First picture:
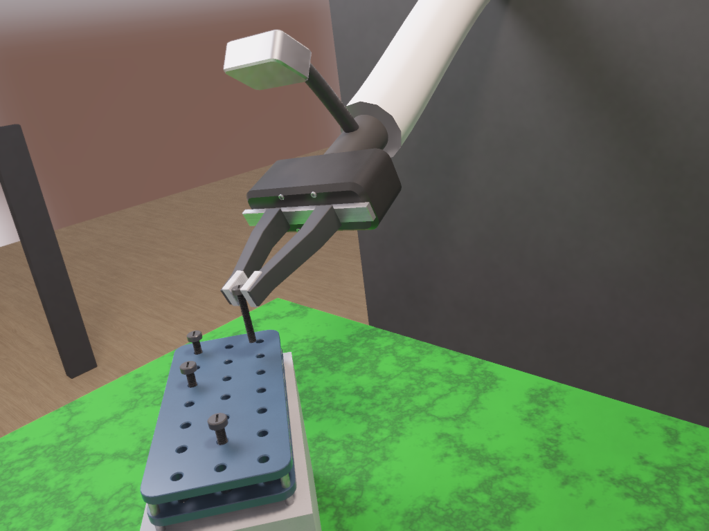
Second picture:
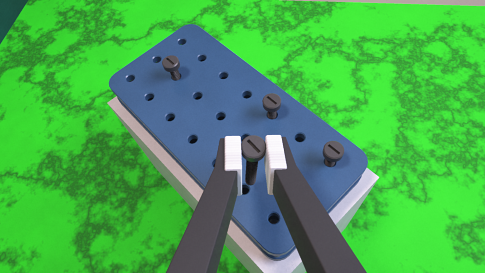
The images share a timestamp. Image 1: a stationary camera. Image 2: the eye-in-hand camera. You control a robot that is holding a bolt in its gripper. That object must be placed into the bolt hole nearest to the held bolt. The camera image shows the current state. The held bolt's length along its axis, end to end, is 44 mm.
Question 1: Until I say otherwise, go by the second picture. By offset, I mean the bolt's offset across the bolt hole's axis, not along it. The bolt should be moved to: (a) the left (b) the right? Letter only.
a

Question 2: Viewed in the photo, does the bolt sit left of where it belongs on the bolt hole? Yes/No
No

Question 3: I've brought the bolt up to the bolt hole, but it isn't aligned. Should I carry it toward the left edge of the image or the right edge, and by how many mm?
The left edge, 5 mm

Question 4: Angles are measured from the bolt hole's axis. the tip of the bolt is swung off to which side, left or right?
left

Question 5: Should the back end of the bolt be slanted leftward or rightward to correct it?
It should be slanted leftward.

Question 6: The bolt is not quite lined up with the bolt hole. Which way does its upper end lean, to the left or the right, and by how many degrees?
To the right, 5°

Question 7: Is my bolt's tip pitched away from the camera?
Yes.

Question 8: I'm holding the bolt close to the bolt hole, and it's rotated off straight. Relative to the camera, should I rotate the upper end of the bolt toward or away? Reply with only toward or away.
away

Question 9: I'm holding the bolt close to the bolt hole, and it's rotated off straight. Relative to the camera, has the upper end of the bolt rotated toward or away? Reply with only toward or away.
toward
